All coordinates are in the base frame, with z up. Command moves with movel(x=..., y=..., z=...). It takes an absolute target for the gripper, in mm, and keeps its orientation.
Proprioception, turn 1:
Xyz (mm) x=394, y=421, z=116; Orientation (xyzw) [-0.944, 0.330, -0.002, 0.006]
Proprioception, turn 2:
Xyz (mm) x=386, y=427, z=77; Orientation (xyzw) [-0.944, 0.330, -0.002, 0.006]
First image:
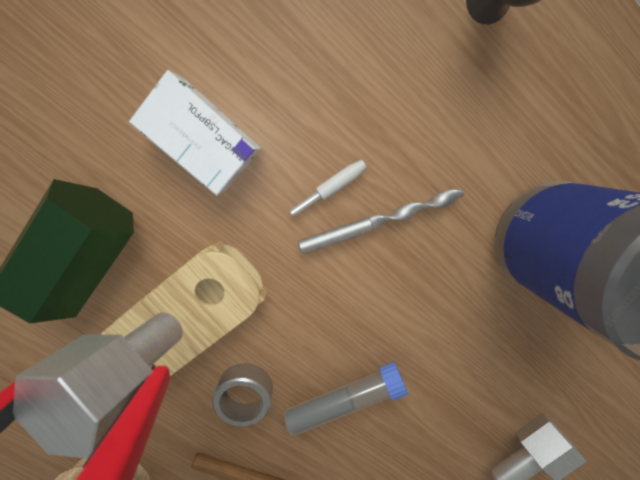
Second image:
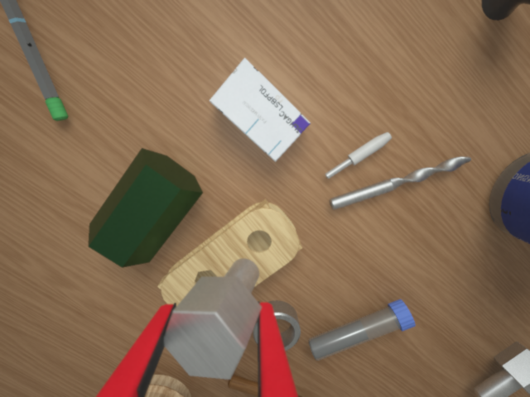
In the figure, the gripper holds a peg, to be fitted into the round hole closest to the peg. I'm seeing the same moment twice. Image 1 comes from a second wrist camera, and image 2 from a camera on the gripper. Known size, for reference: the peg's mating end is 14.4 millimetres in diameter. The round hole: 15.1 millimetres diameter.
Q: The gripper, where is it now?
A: x=386, y=427, z=77
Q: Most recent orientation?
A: [-0.944, 0.330, -0.002, 0.006]
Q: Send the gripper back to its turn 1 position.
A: movel(x=394, y=421, z=116)
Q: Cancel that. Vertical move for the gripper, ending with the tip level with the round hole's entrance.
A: movel(x=386, y=427, z=43)
